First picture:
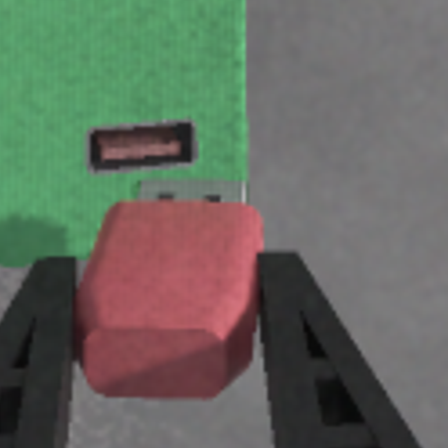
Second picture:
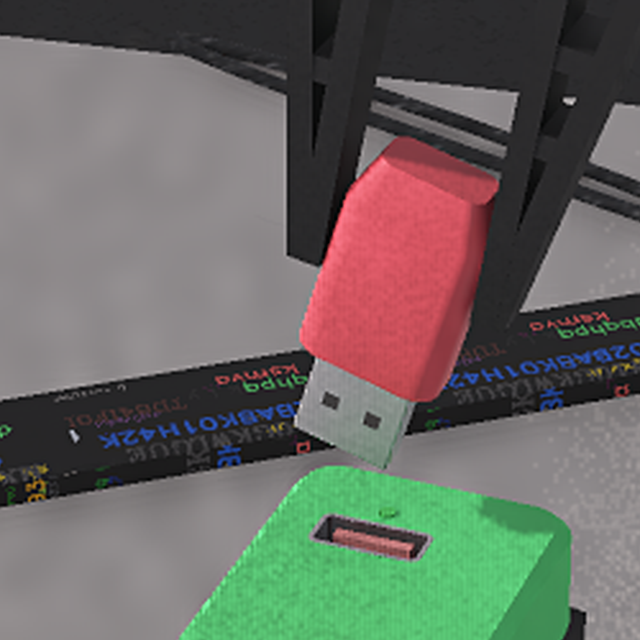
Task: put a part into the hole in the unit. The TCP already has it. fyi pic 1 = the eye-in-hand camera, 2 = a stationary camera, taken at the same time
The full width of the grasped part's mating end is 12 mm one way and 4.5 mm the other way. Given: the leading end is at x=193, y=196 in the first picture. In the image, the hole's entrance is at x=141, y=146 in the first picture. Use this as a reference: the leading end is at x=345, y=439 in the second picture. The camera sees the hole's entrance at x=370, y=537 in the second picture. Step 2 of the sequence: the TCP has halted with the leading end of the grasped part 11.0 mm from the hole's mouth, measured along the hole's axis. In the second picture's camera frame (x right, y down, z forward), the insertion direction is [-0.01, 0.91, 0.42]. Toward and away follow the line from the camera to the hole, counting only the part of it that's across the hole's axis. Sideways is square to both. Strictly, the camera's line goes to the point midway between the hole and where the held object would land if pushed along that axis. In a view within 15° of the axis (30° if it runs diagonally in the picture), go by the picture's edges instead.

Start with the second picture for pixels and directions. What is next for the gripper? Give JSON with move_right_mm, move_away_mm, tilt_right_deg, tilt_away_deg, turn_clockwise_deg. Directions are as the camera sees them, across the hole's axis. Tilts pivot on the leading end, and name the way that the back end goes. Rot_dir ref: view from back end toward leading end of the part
{"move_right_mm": 3.0, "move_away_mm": -3.8, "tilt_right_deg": -16, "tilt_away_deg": 6, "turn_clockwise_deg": 0}
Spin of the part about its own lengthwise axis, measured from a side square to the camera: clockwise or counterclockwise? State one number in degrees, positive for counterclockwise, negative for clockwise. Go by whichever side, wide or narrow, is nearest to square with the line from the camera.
-11
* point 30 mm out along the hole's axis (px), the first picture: x=190, y=247
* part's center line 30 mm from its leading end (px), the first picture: x=165, y=317
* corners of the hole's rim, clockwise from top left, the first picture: x=89, y=131, x=192, y=122, x=193, y=162, x=90, y=171
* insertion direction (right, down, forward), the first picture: [-0.22, -0.22, 0.95]
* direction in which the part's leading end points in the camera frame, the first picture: [0.07, -0.24, 0.97]
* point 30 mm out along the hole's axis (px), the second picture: x=371, y=313
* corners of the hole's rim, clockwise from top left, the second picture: x=328, y=515, x=429, y=537, x=414, y=560, x=311, y=538
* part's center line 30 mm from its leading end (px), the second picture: x=418, y=234
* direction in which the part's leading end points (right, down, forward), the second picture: [-0.28, 0.83, 0.49]
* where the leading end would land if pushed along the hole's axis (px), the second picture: x=345, y=519
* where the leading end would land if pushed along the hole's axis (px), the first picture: x=175, y=162
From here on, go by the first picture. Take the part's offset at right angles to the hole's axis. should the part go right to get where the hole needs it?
no
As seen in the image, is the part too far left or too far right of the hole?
Too far right
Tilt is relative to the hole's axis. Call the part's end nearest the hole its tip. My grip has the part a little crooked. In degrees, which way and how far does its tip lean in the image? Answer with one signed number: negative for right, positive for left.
-15°
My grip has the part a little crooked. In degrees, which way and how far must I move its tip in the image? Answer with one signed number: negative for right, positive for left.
15°
